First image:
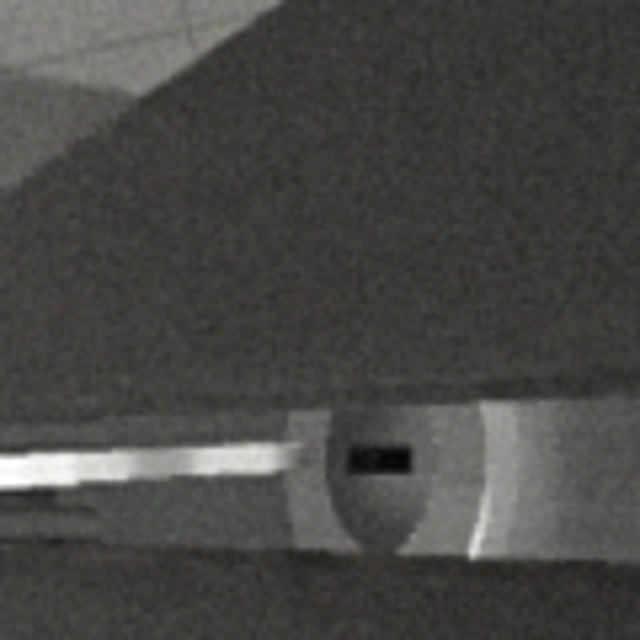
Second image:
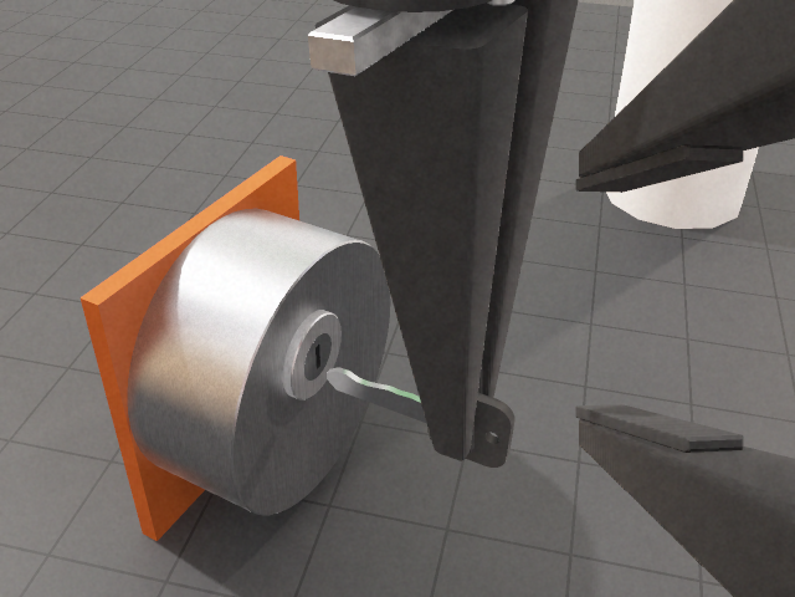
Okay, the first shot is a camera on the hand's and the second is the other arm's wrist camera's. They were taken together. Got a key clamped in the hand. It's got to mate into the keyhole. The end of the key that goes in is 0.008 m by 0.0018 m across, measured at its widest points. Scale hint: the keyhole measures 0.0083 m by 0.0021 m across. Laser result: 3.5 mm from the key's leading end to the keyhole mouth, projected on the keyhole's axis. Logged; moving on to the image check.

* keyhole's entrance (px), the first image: (379, 459)
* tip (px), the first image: (307, 455)
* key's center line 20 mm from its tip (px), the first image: (86, 466)
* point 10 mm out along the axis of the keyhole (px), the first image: (275, 458)
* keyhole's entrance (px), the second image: (317, 356)
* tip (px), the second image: (328, 374)
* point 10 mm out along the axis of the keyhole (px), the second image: (348, 368)
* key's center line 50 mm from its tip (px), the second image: (494, 434)
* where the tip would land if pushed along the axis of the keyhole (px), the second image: (317, 370)
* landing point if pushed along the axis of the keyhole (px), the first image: (342, 455)
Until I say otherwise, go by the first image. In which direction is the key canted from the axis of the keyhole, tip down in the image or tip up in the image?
up
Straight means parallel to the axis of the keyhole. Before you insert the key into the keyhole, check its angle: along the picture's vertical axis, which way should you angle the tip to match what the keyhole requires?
Down
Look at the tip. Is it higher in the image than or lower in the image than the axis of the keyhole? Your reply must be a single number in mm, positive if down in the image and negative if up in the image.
0
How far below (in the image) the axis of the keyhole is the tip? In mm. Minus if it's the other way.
0
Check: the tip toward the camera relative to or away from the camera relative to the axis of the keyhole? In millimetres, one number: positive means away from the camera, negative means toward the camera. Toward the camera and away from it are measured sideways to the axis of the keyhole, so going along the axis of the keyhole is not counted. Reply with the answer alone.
5
